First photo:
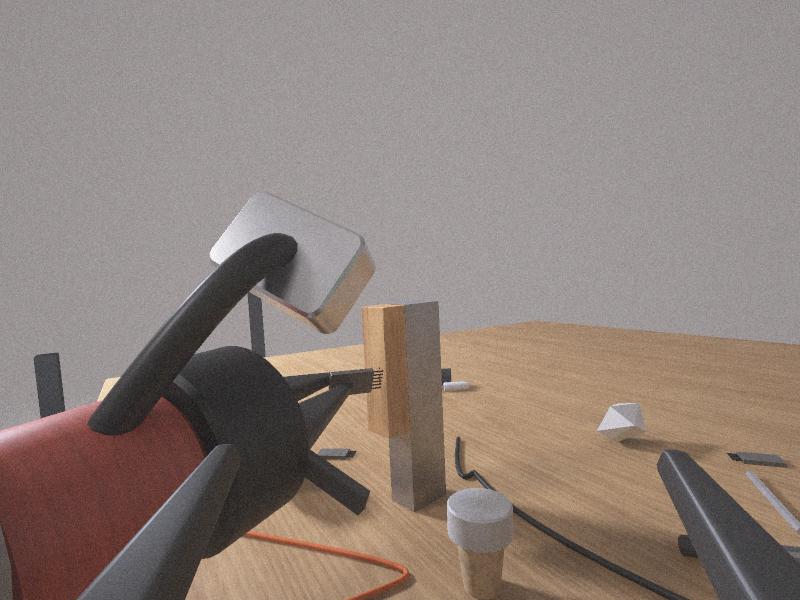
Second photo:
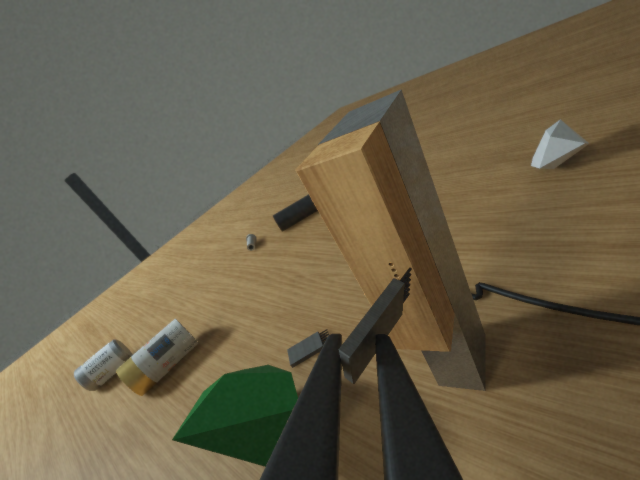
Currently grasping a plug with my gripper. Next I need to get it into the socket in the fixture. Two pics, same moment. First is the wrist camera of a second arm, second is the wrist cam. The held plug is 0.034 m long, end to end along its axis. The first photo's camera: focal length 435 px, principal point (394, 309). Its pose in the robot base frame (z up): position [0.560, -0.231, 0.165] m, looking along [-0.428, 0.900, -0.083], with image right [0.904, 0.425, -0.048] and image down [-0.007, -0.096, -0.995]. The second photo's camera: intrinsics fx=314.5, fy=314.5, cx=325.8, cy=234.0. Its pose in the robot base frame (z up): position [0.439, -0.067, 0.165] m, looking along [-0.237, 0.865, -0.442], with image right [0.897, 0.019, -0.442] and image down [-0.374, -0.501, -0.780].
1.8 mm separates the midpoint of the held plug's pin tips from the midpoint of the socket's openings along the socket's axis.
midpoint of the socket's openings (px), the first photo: (379, 377)
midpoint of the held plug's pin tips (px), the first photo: (381, 379)
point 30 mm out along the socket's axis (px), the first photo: (341, 387)
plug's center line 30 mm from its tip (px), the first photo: (336, 384)
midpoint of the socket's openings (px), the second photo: (397, 278)
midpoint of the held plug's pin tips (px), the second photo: (409, 281)
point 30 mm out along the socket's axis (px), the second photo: (375, 358)
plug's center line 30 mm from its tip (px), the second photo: (355, 355)
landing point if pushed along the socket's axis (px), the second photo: (410, 277)
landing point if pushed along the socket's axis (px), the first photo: (384, 378)
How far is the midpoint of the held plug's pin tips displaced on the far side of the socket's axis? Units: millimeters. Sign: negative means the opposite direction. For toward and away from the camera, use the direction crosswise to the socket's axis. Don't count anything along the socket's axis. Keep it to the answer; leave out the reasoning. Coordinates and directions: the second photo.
-2.2
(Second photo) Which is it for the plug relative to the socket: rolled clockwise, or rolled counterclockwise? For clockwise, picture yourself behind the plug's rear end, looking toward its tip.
clockwise
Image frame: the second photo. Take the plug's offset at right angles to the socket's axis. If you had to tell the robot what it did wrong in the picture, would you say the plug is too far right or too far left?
I'd say it's too far right.
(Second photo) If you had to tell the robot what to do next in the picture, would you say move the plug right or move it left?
I'd say move it left.
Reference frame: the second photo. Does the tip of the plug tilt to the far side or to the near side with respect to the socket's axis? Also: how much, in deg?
near side, 7 deg
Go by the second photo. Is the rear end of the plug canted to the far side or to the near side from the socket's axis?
far side
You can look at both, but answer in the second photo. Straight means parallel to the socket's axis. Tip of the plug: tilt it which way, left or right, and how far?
17° to the left
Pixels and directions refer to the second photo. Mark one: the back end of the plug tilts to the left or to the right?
left
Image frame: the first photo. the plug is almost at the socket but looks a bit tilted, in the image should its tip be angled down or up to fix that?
its tip should be angled up.
